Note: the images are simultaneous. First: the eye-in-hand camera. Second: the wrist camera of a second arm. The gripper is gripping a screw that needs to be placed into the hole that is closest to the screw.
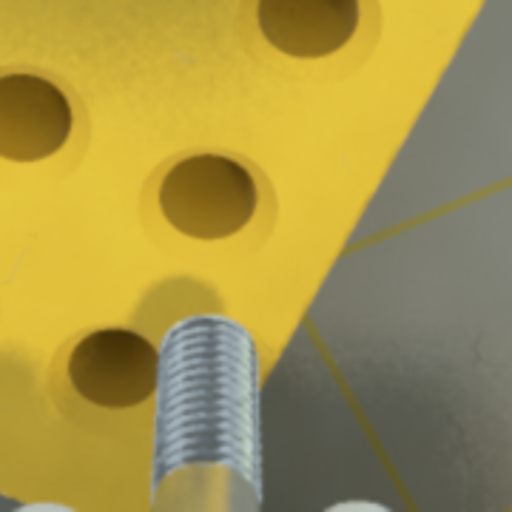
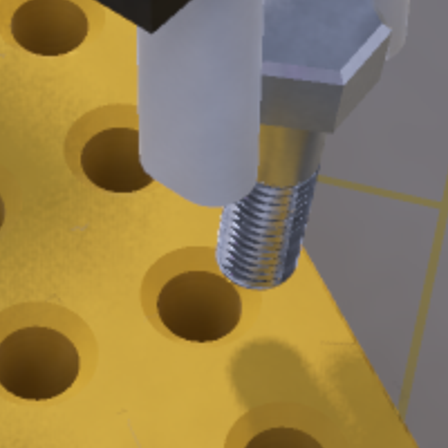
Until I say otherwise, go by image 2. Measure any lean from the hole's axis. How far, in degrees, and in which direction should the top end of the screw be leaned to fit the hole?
2° to the left

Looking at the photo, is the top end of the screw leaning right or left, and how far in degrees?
Right, 2°

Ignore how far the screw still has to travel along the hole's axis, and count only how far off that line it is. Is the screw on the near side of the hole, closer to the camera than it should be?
Yes

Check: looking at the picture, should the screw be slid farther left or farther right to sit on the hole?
Farther left

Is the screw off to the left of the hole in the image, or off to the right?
It's off to the right.

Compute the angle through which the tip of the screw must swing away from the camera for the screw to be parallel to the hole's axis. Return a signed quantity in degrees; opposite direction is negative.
-1
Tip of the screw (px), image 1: [208, 351]
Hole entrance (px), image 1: [207, 208]
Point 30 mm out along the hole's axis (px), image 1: [204, 431]
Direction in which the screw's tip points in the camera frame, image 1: [0.03, -0.36, 0.93]
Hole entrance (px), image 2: [200, 296]
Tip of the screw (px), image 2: [256, 256]
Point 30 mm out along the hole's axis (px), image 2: [221, 113]
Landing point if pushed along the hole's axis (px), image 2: [245, 328]
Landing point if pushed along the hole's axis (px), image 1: [209, 265]
